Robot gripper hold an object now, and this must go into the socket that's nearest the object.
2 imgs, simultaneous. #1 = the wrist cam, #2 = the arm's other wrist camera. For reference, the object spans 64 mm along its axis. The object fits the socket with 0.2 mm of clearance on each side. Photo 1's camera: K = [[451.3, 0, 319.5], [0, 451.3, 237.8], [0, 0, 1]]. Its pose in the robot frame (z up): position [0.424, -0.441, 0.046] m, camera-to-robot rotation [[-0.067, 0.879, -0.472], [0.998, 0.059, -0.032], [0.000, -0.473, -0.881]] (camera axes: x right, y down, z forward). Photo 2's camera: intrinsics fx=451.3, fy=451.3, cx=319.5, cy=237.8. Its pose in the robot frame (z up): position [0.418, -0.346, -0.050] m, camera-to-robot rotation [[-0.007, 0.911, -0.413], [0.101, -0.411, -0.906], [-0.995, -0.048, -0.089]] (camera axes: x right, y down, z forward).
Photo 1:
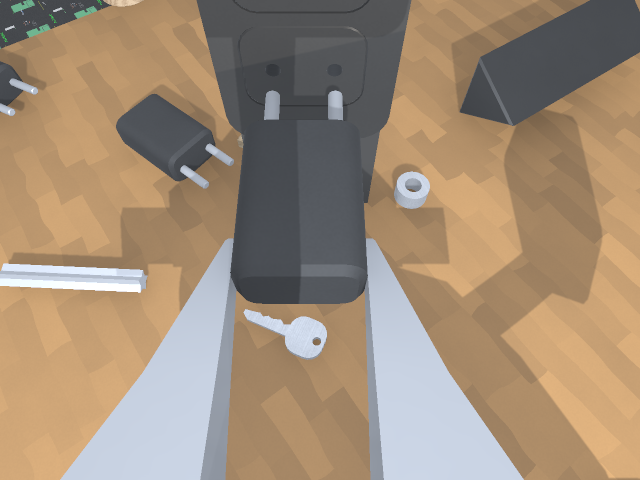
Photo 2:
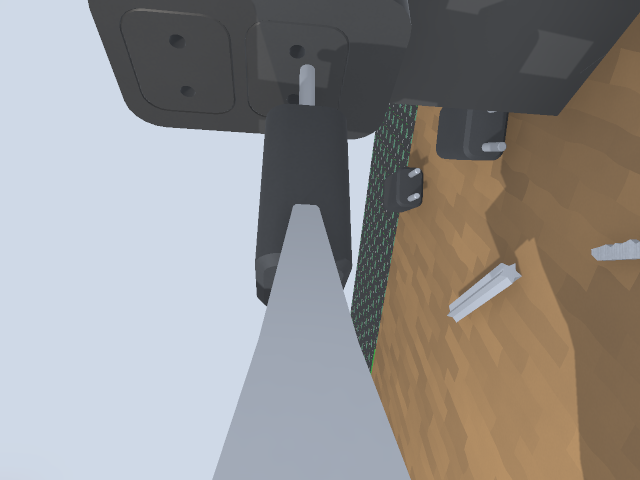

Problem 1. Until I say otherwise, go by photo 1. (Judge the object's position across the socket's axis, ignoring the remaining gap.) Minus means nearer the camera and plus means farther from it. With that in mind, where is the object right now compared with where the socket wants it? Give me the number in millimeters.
+3 mm
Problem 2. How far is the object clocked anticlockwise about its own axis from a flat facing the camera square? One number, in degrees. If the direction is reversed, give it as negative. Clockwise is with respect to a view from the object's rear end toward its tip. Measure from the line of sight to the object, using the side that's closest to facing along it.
+3
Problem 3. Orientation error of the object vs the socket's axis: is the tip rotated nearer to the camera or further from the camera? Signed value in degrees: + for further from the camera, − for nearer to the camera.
0
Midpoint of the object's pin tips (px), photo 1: x=304, y=94
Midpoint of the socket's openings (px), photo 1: x=303, y=70
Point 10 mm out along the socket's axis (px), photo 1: x=303, y=94
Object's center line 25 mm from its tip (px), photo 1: x=302, y=160
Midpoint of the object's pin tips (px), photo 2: x=305, y=94
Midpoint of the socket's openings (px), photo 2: x=295, y=77
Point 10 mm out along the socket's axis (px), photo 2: x=294, y=100
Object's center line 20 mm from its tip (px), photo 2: x=304, y=145
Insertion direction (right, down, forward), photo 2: [0.00, -0.88, 0.47]
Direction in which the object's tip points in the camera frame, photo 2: [0.00, -0.88, 0.47]
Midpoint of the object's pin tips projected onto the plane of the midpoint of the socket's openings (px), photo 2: x=305, y=77
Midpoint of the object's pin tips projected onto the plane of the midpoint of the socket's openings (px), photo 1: x=304, y=78
